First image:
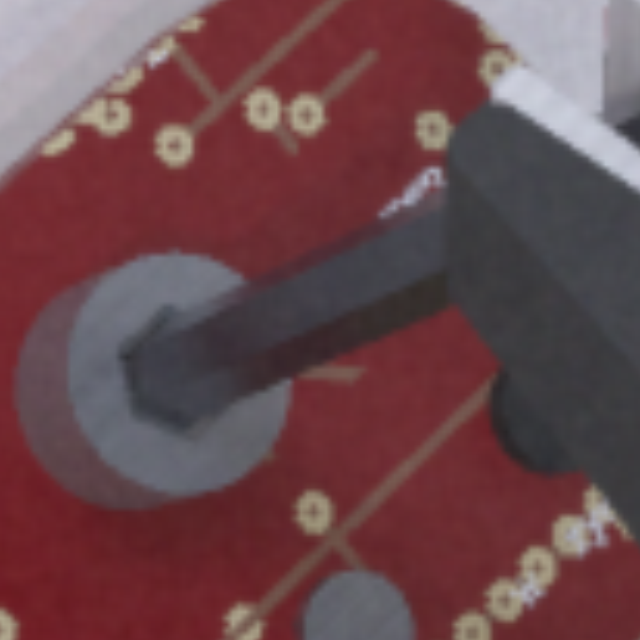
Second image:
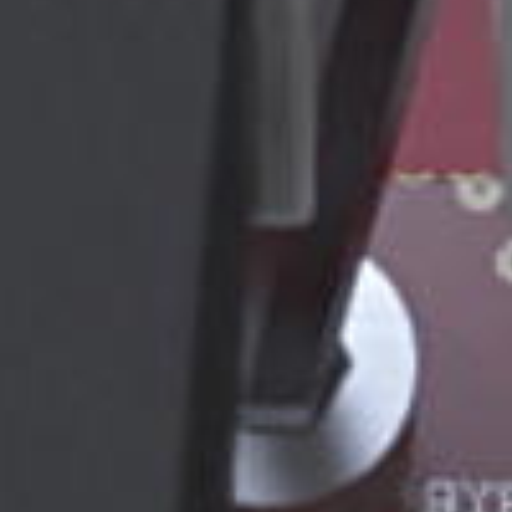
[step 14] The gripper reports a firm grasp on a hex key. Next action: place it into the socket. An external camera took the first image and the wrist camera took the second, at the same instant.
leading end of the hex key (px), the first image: (183, 368)
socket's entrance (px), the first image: (179, 372)
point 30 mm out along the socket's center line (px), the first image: (446, 278)
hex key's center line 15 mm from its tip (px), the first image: (337, 297)
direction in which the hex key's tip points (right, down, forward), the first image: [-0.48, 0.32, 0.82]
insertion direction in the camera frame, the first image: [-0.40, 0.25, 0.88]
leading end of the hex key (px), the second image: (274, 355)
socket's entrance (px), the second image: (272, 362)
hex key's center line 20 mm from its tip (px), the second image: (329, 140)
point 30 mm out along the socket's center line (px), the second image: (246, 16)
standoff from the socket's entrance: 0.4 mm
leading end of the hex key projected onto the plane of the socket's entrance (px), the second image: (274, 360)
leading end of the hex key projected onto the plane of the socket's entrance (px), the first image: (179, 370)
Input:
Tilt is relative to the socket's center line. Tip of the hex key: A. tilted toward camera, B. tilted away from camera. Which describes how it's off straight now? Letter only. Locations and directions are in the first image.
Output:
A
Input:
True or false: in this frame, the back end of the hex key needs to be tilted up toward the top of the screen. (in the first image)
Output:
False
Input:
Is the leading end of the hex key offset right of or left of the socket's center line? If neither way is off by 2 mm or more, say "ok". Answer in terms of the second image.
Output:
ok
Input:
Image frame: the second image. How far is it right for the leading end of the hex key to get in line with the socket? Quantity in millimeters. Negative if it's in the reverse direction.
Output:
-0.1
